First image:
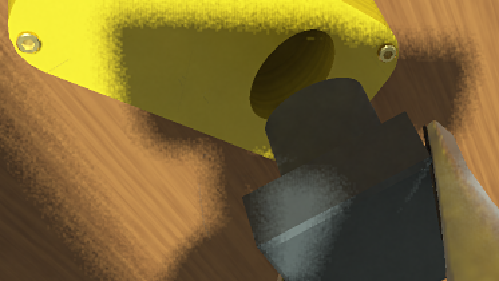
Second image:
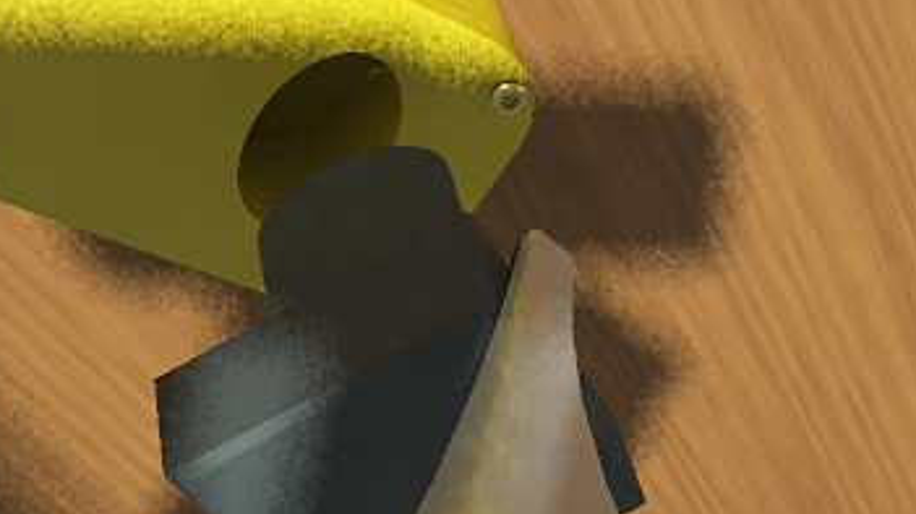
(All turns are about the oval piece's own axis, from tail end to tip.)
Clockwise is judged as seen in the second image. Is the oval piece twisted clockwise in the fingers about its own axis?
yes

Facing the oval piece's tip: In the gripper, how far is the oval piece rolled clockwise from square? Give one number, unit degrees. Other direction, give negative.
-24

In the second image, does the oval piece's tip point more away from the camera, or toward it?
away

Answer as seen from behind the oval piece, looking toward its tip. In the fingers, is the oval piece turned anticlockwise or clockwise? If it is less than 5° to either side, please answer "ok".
clockwise
